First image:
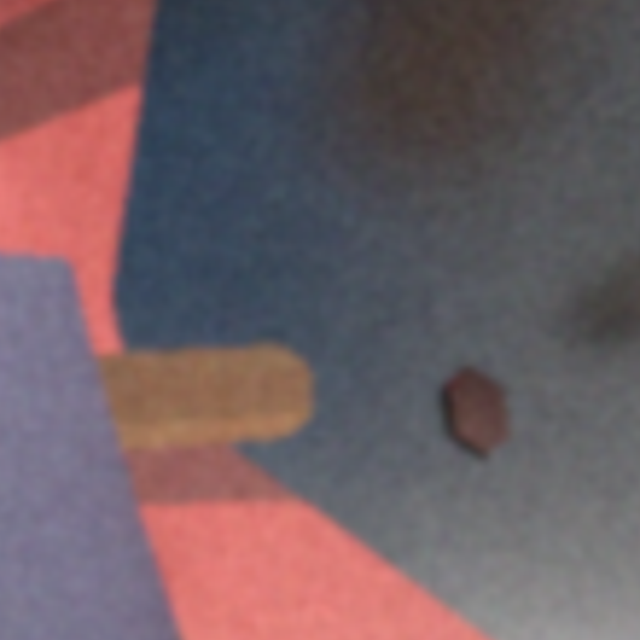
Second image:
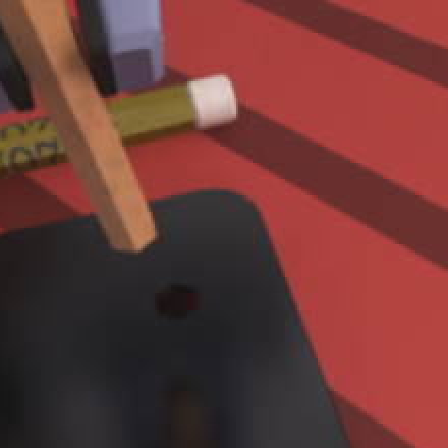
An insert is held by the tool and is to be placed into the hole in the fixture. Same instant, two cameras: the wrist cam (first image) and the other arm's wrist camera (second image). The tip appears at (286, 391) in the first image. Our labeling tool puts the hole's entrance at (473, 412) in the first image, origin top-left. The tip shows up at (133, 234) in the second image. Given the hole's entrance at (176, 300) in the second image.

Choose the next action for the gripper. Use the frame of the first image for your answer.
Tilt the insert's rear end 7.2° down in the image, pivoting on its tip. Move the insert 6 mm down in the image and 1 mm towards the camera. Then guide it straight in.
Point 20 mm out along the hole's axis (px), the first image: (309, 454)
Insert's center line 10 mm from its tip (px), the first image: (191, 397)
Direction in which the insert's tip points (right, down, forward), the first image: [0.87, -0.06, 0.50]
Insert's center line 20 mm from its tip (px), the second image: (84, 125)
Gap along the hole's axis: 20 mm
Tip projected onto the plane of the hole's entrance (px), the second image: (159, 323)
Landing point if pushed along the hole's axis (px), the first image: (449, 354)
